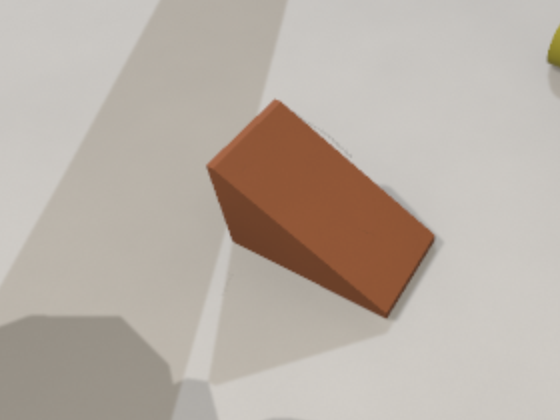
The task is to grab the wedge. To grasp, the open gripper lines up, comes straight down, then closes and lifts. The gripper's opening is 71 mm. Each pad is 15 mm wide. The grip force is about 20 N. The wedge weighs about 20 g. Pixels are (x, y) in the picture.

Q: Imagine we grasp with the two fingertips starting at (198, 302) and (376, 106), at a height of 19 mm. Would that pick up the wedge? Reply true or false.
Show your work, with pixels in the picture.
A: Way in: clear.
The fingers overlap it by 8 mm from their tips.
Width at the pads: 25 mm
Once gripped, the pads press on it head-on.
Weight: about 20 g
Center of mass: (309, 207), 2 mm horizontally from the middle of where it's gripped
The pads can hold that.
Answer: true
